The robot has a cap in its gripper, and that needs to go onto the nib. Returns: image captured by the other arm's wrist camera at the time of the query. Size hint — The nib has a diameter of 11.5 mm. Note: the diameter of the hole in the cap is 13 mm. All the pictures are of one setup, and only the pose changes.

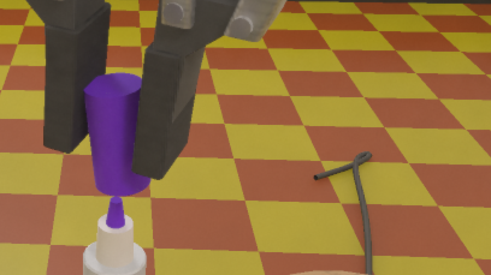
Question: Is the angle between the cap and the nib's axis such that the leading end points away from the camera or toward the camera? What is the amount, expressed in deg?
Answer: toward, 2°
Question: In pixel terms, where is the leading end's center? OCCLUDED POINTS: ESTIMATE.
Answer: (123, 182)

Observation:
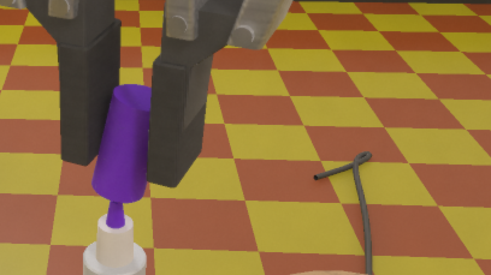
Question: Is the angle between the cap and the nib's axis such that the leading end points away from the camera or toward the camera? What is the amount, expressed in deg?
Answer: toward, 2°
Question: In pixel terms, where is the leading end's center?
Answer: (117, 188)

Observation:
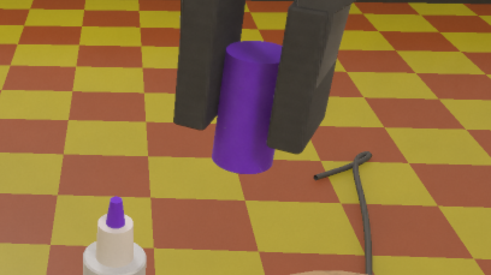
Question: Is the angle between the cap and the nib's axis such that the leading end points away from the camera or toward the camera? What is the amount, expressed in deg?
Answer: toward, 4°
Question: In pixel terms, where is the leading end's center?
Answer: (241, 160)

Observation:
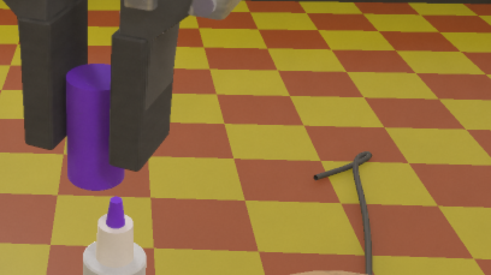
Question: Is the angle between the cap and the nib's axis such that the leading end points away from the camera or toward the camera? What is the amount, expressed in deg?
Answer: 0°
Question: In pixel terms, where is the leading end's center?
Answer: (95, 175)

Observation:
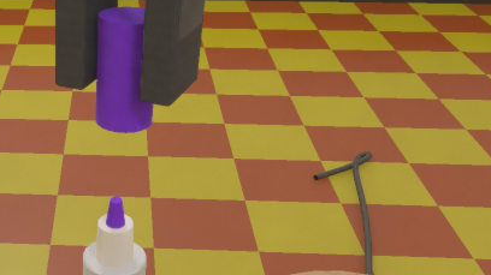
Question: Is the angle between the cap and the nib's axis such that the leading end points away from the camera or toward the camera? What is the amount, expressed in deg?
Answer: toward, 5°
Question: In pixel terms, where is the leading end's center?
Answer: (123, 121)

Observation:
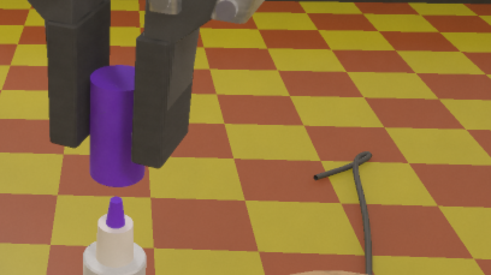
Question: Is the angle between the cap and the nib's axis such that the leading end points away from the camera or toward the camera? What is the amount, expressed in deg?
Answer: 0°
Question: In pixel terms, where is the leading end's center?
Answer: (117, 172)

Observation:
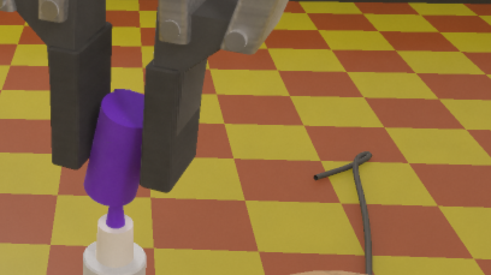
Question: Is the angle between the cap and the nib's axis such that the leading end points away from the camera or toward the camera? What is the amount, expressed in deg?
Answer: away, 10°
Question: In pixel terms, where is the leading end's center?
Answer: (110, 188)

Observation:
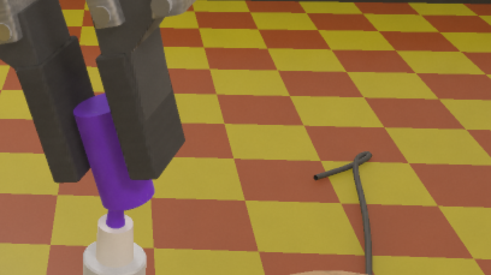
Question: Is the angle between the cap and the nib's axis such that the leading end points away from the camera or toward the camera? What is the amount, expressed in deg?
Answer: toward, 6°
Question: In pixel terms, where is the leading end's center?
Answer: (128, 197)
